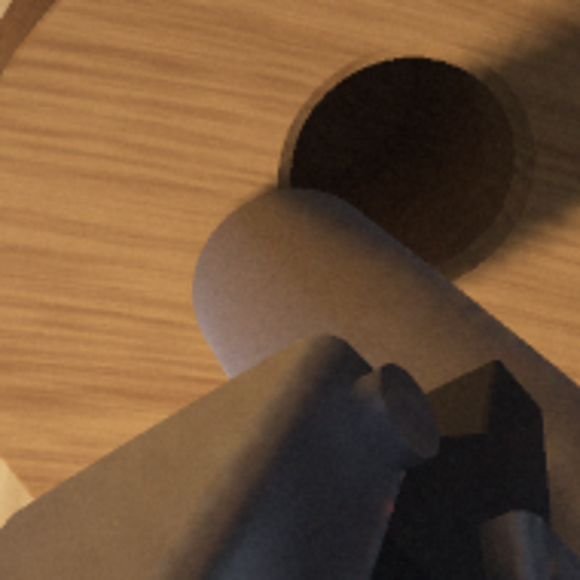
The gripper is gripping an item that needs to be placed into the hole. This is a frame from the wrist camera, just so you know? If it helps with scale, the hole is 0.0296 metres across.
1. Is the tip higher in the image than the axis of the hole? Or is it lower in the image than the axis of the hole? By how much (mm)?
lower, 12.7 mm

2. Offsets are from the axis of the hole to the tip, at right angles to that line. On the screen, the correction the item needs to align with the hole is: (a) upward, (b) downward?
(a) upward

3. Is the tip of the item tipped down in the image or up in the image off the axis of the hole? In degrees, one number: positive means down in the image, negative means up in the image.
4.9

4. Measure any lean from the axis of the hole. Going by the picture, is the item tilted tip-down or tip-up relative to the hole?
tip-down

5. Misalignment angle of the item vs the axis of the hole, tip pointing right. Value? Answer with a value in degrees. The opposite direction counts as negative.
-3.1

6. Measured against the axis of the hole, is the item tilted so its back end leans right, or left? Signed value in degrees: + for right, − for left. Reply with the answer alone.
3.1

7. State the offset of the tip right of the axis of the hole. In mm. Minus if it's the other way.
-16.1

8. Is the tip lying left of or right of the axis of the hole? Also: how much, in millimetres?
left, 16.1 mm
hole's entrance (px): (410, 173)
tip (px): (291, 285)
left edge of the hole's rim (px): (294, 186)
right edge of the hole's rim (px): (520, 163)
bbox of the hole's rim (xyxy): [294, 61, 520, 280]
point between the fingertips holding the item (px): (521, 564)
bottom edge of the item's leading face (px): (299, 376)
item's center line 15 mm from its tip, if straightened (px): (318, 334)
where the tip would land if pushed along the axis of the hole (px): (288, 281)
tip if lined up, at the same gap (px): (413, 176)
